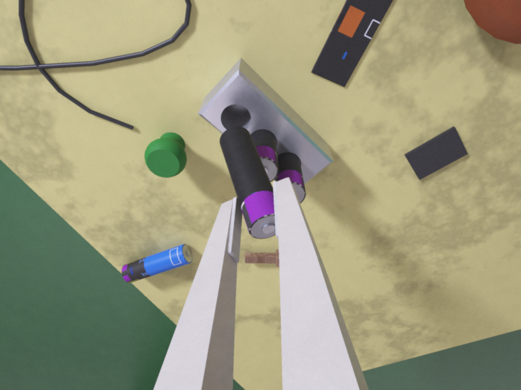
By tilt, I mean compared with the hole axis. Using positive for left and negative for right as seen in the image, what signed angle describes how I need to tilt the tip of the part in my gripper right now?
-18.4°
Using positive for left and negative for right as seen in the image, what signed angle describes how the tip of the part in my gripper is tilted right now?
18.4°
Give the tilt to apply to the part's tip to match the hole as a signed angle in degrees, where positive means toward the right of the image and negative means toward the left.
+18.4°
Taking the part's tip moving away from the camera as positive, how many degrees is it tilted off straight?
-11.8°
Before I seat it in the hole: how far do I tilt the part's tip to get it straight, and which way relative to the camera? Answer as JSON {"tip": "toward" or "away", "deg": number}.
{"tip": "away", "deg": 11.8}
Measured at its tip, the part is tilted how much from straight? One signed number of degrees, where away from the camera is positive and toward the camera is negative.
-11.8°
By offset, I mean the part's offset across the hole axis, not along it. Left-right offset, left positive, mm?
-1 mm
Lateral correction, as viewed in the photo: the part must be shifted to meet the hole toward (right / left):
Left
